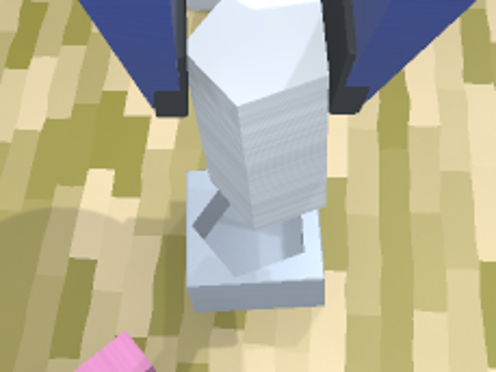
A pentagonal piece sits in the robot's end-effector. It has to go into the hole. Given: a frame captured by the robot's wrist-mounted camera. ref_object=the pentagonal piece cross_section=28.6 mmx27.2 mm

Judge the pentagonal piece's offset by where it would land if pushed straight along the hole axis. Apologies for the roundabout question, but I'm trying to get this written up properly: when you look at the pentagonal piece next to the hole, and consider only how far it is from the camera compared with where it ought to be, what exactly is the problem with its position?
It's too close to the camera
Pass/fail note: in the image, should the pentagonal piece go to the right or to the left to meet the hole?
To the left
